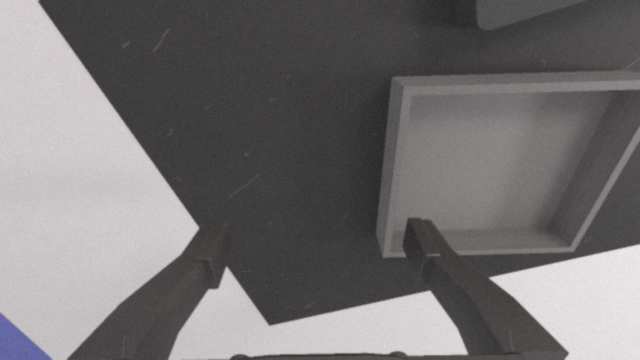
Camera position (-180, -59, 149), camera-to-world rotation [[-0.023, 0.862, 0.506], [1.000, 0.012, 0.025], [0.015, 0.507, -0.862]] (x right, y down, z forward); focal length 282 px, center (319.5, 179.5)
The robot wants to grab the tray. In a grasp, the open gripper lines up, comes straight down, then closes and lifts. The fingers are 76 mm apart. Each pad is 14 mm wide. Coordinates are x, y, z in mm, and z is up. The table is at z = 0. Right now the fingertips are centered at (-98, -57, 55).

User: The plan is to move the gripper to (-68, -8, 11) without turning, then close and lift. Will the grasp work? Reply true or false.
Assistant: true

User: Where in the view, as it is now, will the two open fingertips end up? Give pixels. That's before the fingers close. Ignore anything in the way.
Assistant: (333, 225) and (453, 223)

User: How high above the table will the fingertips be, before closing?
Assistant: 11 mm
